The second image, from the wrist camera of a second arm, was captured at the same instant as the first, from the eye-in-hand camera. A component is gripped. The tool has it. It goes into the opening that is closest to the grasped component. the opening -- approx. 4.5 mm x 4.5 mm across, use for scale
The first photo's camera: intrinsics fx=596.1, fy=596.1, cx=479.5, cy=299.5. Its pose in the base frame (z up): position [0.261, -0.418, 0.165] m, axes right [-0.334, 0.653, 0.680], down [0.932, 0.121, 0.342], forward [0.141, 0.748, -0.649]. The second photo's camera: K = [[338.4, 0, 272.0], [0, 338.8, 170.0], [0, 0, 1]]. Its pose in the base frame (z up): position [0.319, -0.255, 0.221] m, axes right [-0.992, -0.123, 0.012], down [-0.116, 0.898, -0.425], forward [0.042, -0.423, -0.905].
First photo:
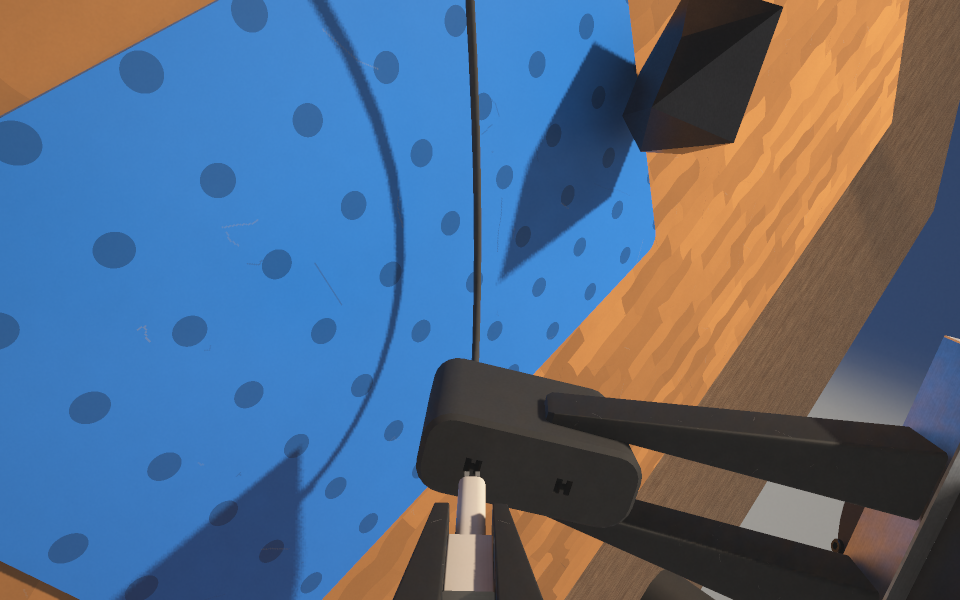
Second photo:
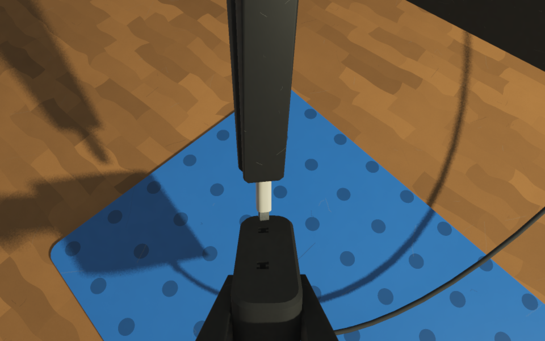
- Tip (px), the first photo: (472, 477)
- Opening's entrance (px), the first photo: (472, 466)
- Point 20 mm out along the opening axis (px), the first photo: (471, 510)
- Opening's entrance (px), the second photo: (263, 230)
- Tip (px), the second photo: (263, 218)
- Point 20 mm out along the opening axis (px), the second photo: (263, 188)
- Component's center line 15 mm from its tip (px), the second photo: (263, 186)
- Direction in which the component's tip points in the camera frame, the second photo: [0.00, 0.94, 0.34]
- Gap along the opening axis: 6 mm
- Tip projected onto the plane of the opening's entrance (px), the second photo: (263, 230)
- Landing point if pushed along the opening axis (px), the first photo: (472, 466)

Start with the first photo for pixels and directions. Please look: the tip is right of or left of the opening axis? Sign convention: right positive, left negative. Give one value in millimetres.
0

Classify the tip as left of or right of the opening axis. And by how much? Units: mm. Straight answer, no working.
0 mm

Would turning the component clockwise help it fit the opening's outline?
Yes.

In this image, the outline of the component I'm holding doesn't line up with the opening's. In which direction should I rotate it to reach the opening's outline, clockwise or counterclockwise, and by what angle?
Clockwise, 13°.

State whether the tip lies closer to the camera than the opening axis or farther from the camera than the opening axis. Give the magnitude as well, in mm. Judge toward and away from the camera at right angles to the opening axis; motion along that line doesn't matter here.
0 mm
